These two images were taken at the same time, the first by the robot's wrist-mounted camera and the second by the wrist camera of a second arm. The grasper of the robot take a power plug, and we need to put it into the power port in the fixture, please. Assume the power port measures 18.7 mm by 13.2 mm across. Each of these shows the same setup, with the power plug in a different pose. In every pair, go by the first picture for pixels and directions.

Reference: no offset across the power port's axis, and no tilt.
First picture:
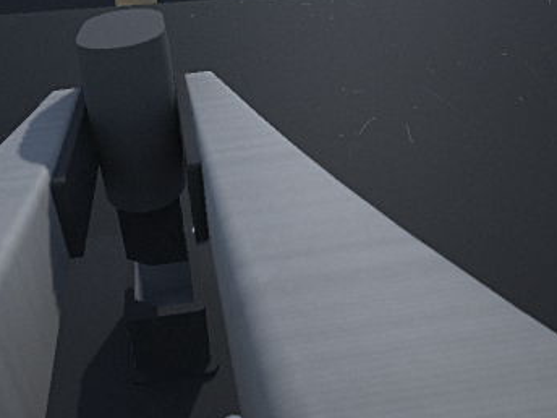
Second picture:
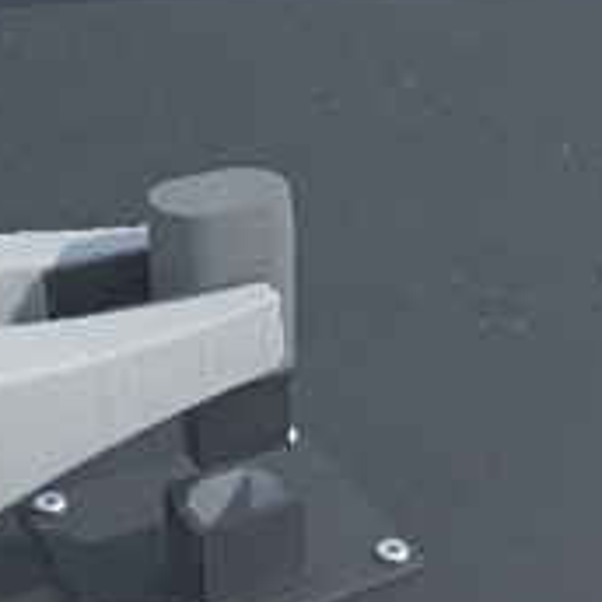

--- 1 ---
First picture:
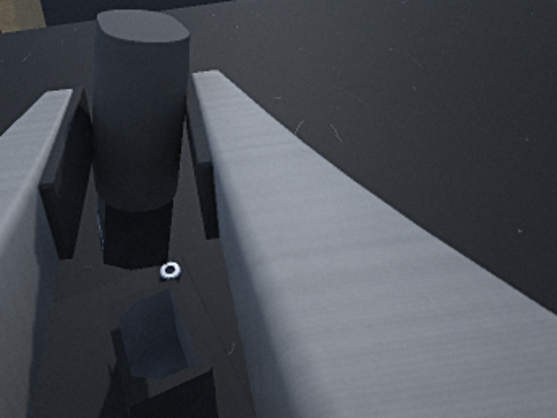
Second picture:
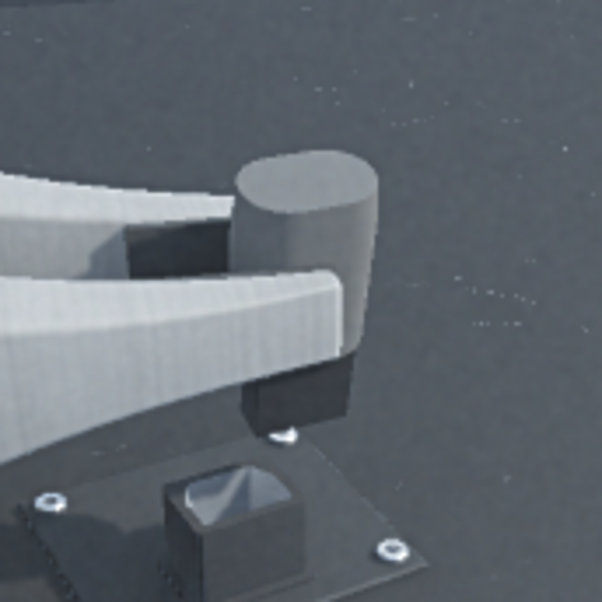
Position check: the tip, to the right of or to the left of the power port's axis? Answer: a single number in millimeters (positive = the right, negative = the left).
-1.4

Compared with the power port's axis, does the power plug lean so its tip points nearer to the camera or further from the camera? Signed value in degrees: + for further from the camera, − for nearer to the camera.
0
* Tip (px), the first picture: [129, 238]
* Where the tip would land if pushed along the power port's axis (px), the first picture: [139, 289]
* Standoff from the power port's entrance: 16.0 mm

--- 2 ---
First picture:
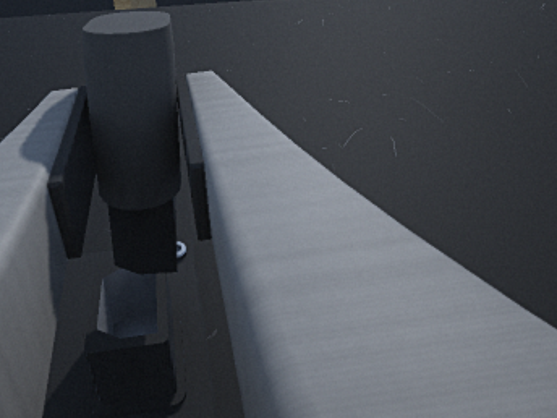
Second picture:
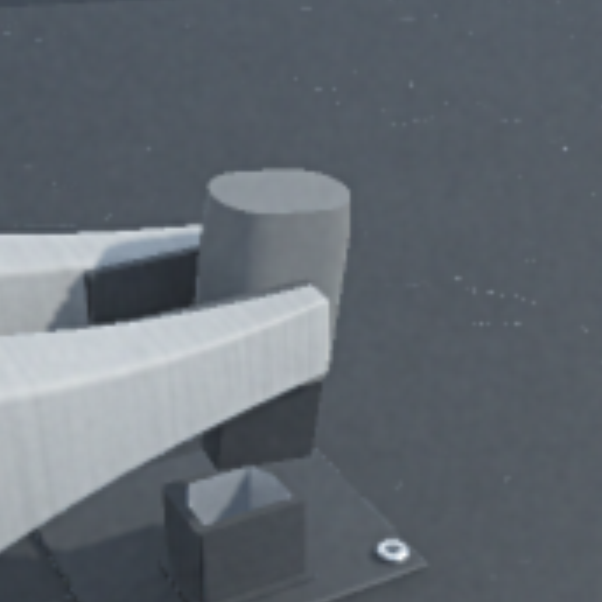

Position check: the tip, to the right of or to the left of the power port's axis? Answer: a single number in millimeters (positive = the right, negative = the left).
6.6

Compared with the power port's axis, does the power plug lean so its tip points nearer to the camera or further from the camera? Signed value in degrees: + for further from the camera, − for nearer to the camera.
-6
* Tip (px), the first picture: [147, 243]
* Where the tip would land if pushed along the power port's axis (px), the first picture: [156, 291]
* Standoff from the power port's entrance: 14.7 mm

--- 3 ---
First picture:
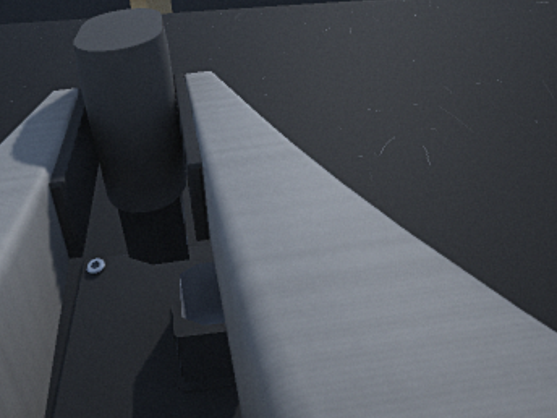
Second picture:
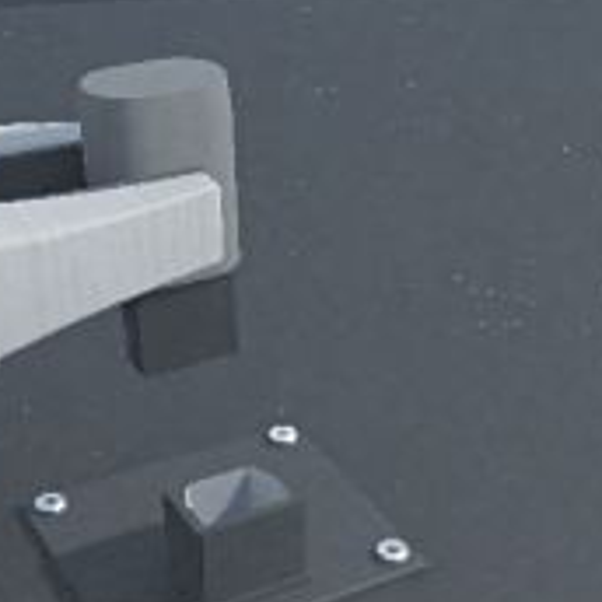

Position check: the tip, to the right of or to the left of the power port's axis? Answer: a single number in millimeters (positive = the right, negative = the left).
-9.1

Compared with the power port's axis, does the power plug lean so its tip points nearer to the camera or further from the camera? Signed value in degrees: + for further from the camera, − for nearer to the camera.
0
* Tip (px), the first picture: [158, 231]
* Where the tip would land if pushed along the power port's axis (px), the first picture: [173, 316]
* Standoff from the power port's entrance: 28.4 mm

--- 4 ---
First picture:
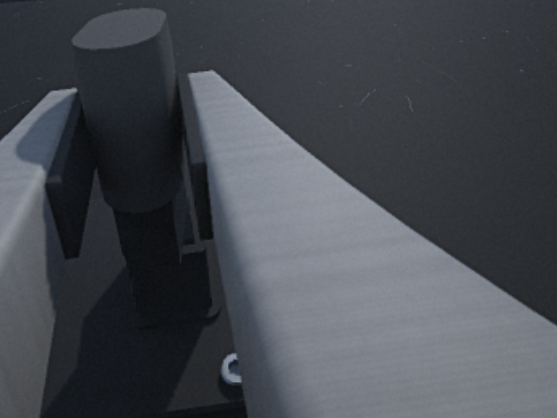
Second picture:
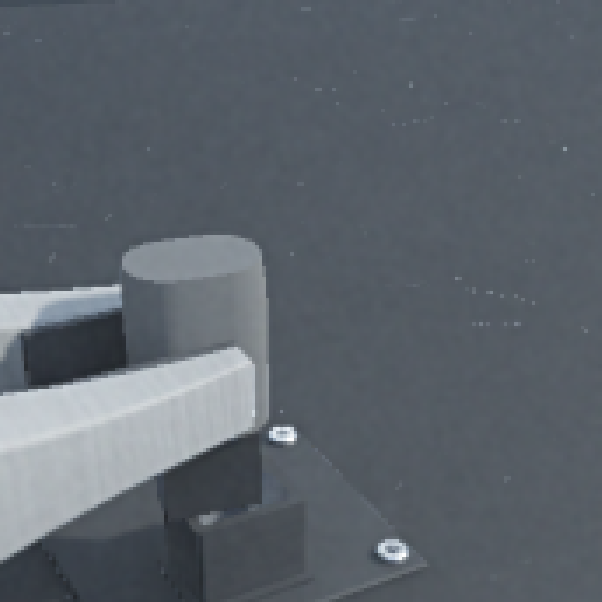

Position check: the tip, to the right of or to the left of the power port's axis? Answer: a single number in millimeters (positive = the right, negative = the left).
-2.2

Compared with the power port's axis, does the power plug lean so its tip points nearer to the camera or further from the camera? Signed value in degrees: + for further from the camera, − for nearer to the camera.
0
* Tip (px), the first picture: [156, 233]
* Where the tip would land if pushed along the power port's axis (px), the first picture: [156, 233]
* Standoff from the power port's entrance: 0.2 mm

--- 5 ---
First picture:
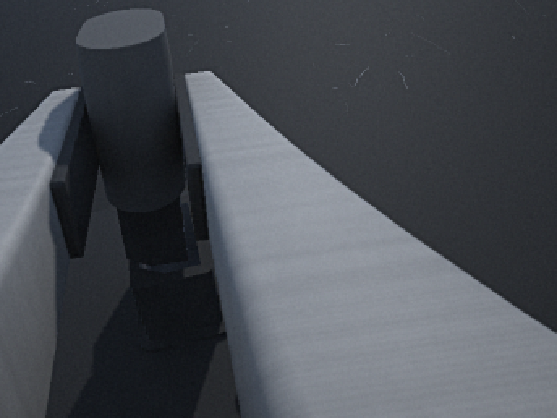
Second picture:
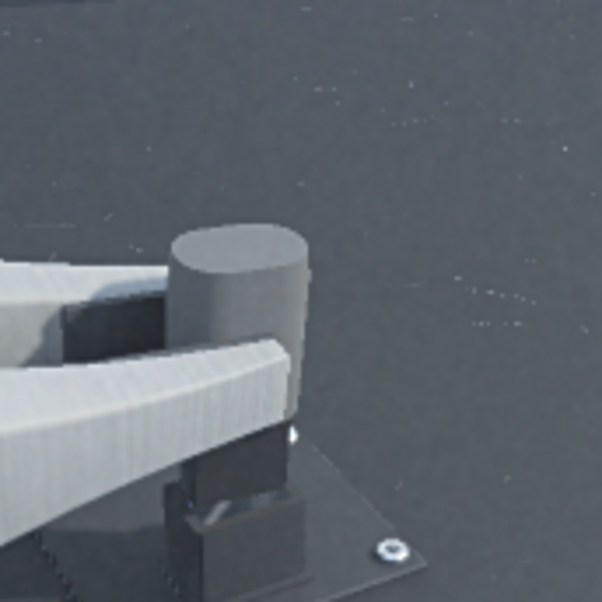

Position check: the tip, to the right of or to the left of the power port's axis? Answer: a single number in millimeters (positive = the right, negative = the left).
-1.9

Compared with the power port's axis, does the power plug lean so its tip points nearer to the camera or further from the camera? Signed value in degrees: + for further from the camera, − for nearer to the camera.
-3
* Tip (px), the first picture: [156, 233]
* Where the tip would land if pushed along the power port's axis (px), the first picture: [158, 239]
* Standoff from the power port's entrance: 2.1 mm
